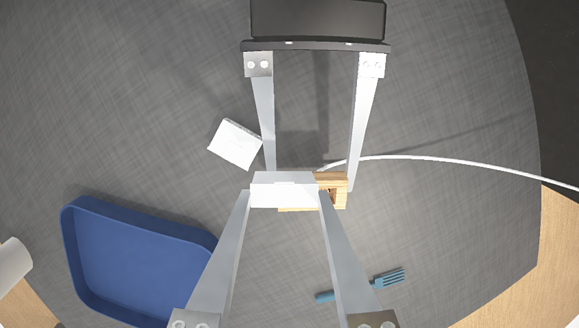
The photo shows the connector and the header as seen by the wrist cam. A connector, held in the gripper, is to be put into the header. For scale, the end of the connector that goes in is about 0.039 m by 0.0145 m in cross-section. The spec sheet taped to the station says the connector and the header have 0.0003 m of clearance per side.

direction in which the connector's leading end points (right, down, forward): [-0.05, -0.27, 0.96]
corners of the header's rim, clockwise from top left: (284, 189), (336, 187), (335, 204), (284, 206)
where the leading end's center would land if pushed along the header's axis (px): (283, 176)
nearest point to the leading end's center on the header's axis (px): (311, 202)
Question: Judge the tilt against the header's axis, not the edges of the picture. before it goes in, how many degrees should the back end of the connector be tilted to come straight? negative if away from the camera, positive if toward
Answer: -10.2°
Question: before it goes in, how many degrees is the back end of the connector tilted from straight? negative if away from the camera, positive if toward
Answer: +10.2°
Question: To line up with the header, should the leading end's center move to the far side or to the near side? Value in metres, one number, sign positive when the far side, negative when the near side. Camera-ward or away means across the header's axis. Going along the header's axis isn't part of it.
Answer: 0.0206
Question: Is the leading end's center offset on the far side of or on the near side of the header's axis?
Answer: near side
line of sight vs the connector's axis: 17.7 degrees
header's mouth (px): (310, 197)
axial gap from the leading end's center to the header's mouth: 0.0069 m
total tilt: 10.4 degrees
